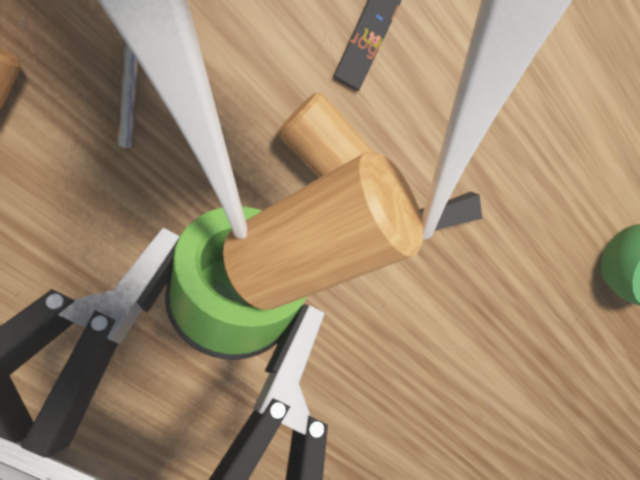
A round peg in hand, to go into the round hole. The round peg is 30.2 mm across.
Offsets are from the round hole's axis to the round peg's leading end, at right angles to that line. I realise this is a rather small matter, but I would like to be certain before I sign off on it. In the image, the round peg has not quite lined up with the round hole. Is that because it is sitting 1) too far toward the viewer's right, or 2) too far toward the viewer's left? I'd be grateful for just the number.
1

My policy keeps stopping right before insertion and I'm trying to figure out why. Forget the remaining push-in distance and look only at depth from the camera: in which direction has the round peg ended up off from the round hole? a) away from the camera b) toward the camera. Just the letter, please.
b

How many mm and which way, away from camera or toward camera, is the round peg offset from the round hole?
6.4 mm toward the camera.

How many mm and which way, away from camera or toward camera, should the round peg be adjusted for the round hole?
6.4 mm away from the camera.

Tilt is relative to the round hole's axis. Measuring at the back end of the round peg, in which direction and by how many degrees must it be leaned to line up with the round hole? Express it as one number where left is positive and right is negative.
+30°
